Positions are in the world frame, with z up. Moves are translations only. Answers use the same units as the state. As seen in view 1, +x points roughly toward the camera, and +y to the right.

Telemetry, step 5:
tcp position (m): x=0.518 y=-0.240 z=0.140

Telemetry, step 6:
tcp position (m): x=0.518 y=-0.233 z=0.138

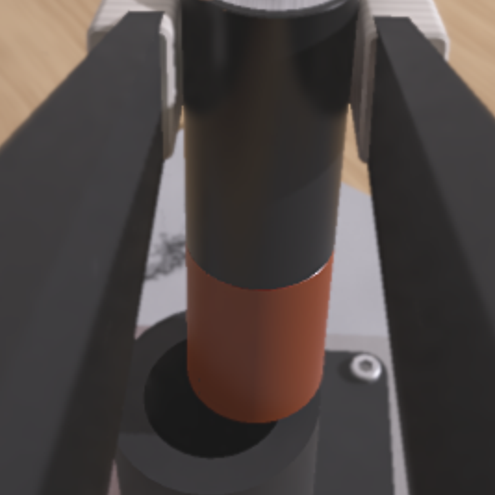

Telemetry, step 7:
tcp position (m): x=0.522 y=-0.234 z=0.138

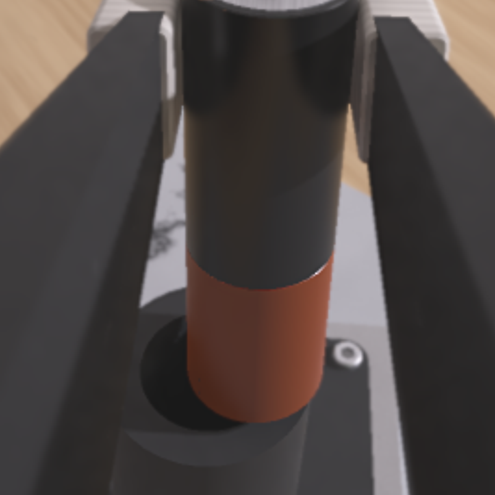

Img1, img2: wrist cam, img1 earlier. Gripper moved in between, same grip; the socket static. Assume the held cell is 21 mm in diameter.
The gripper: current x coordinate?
0.522
